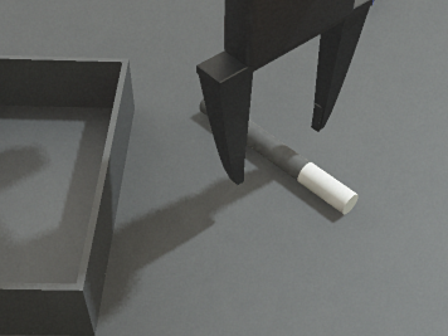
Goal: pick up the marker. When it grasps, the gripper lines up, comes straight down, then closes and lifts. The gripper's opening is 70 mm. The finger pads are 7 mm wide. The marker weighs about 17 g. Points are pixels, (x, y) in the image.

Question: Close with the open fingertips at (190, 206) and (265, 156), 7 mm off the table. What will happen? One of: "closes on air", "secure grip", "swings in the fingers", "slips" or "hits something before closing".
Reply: hits something before closing
